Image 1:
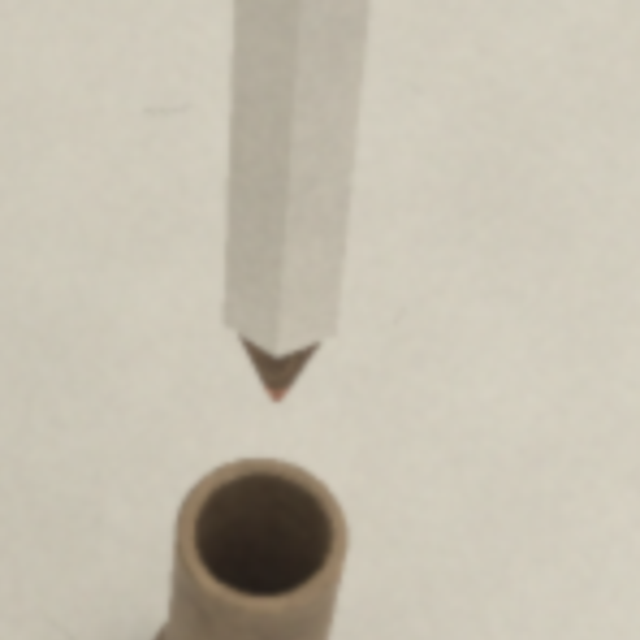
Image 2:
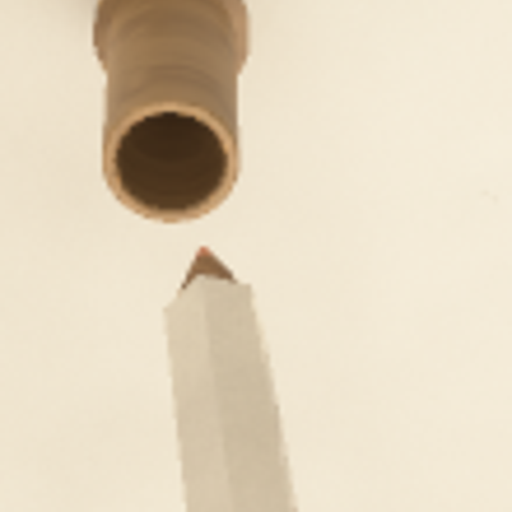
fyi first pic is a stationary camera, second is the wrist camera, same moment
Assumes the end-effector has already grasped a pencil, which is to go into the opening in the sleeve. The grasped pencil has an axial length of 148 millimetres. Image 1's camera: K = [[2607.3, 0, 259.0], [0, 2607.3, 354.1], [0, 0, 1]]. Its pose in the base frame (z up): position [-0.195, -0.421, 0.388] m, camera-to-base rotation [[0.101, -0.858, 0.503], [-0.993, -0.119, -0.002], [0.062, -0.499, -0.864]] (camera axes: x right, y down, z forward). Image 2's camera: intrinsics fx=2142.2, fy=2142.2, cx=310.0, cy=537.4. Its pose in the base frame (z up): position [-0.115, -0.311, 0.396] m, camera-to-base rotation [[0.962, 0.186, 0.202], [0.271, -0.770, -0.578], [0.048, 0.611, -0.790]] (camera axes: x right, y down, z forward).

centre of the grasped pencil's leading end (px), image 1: [276, 397]
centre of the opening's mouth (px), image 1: [262, 532]
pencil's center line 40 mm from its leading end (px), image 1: [296, 104]
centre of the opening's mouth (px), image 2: [170, 163]
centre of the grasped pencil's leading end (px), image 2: [203, 250]
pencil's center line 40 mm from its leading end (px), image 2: [234, 458]
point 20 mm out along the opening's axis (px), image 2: [170, 251]
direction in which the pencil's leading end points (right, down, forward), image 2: [-0.11, -0.59, 0.80]
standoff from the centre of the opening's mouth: 18.8 mm
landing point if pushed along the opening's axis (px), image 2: [202, 168]
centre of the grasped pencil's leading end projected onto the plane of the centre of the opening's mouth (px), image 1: [262, 496]
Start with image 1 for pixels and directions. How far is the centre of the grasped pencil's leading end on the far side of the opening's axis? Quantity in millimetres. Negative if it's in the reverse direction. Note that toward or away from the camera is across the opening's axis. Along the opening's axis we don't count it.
+3.7
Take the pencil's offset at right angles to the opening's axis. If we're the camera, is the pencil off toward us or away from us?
away from us
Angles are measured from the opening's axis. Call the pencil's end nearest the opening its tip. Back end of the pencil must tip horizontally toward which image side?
Right
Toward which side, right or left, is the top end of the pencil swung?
left
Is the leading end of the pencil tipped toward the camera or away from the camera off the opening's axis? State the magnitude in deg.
toward, 3°
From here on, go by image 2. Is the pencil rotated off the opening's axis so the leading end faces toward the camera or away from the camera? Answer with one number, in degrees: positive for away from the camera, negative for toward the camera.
+1
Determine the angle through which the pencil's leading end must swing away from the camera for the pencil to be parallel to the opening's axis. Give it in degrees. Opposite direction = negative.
-1
